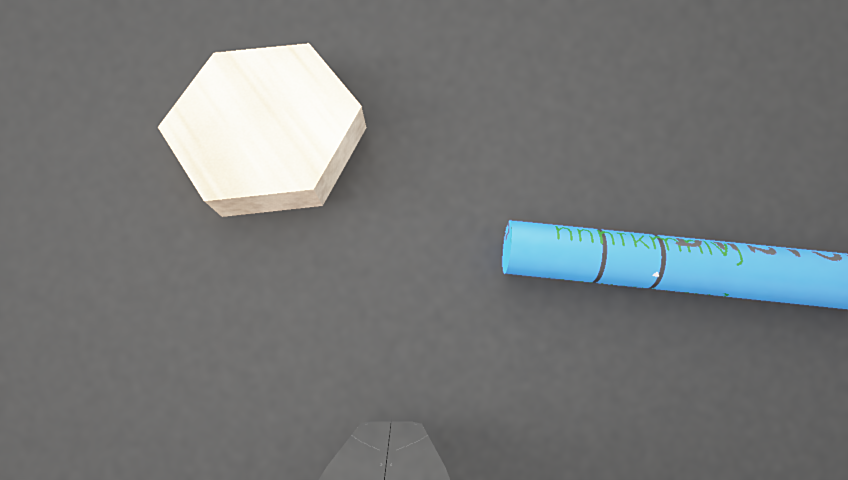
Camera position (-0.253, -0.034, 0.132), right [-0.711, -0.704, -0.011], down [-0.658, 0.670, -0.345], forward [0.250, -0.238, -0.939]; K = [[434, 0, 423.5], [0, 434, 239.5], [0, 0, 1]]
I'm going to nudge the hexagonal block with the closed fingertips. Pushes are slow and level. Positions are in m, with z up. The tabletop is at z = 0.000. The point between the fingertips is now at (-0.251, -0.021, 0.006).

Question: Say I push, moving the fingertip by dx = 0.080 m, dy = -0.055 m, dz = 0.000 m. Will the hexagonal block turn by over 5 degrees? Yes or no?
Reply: Yes
